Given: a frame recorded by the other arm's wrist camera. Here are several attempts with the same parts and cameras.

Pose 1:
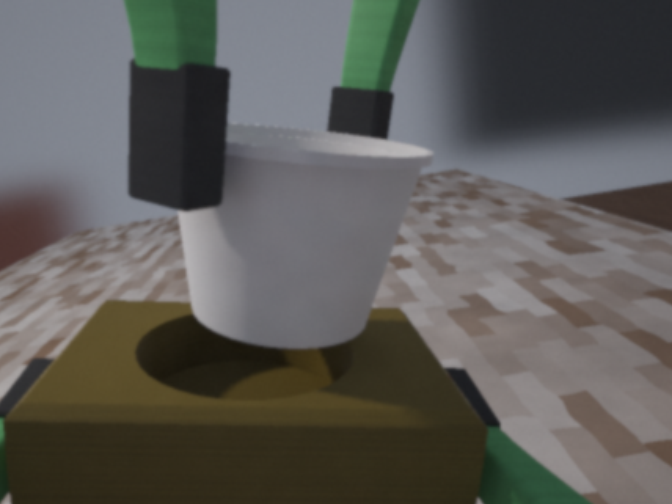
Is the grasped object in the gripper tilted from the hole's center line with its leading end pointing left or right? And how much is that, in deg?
3° left
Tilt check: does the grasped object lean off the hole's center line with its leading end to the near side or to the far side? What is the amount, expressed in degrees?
2° to the far side
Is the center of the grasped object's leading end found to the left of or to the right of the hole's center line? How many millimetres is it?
7 mm right
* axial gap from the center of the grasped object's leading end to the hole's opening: 8 mm

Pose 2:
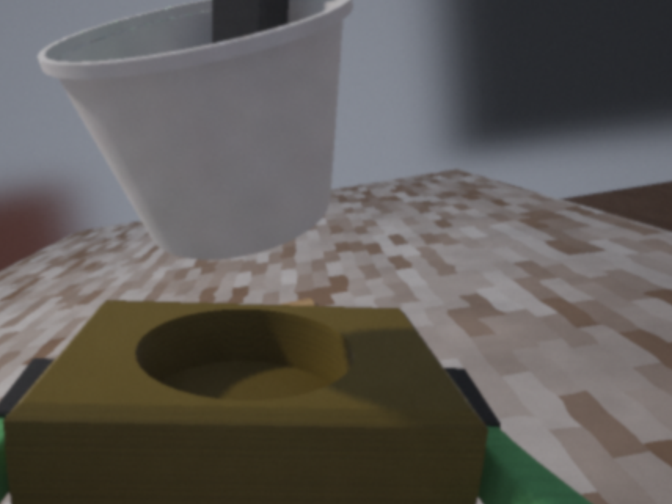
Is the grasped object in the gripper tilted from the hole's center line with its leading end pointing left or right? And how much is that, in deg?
13° right
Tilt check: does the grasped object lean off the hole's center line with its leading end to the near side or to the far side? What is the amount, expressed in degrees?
17° to the far side
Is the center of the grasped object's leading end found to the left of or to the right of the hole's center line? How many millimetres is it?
2 mm left
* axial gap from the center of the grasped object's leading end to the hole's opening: 30 mm

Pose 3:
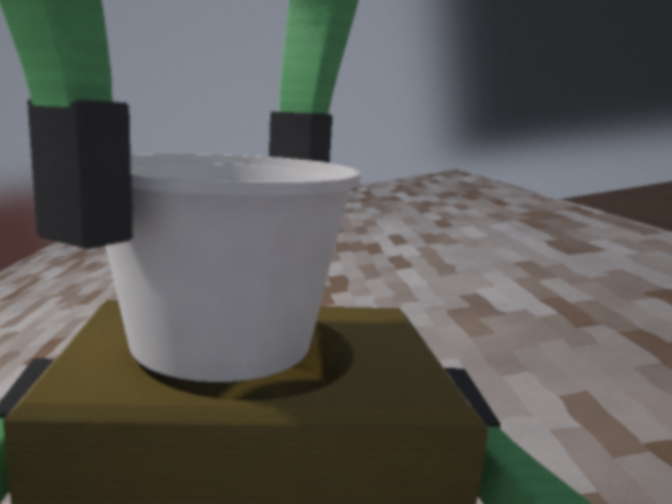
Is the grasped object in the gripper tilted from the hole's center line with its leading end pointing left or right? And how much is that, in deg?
0°
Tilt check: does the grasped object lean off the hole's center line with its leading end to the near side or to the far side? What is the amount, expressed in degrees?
0°
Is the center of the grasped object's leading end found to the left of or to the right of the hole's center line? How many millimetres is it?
5 mm left
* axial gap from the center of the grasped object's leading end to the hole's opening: 2 mm

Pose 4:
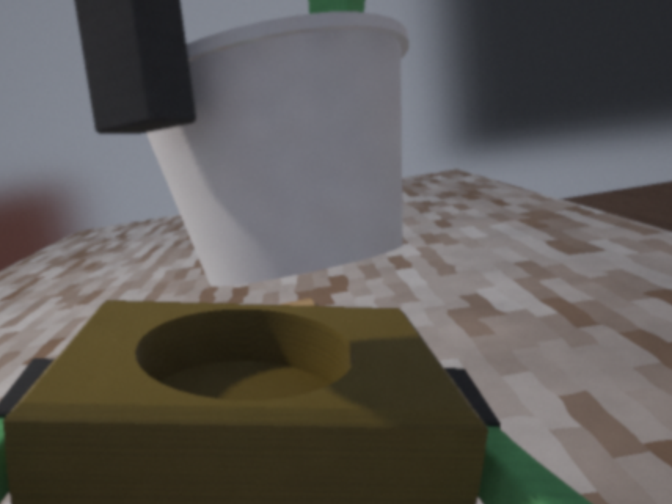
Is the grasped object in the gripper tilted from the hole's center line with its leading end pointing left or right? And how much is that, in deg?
14° right
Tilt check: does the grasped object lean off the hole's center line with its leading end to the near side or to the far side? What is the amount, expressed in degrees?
11° to the near side
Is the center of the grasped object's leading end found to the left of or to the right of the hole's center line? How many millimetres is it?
11 mm right
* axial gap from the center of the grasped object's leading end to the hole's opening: 22 mm

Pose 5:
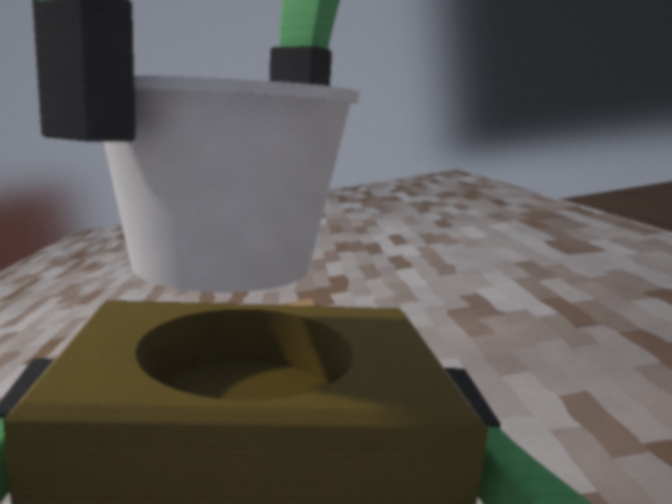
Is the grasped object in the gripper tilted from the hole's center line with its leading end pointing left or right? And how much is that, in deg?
0°
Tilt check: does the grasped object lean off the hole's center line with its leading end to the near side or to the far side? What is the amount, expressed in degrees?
0°
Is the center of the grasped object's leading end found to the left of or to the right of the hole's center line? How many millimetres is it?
6 mm left
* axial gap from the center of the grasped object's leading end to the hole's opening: 17 mm

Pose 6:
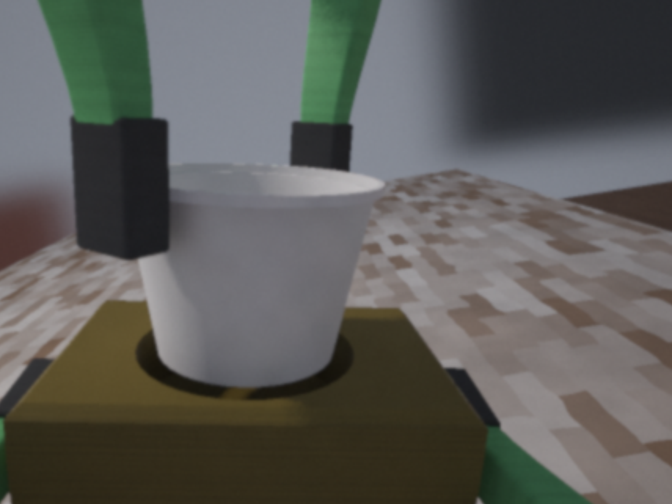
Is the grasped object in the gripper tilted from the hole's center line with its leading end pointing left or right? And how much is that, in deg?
0°
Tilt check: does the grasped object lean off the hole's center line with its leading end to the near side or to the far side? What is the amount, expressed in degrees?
0°
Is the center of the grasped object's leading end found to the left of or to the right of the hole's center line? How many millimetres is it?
0 mm
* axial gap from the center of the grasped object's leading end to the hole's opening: 0 mm

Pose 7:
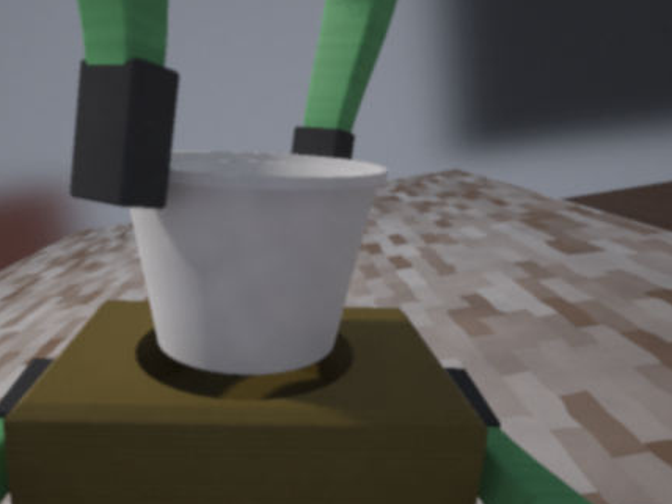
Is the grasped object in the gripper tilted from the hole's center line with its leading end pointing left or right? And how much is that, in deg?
0°
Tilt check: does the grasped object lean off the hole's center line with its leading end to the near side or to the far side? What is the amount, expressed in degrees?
0°
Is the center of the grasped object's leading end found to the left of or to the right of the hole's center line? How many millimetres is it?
0 mm
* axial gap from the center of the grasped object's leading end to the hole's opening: 3 mm
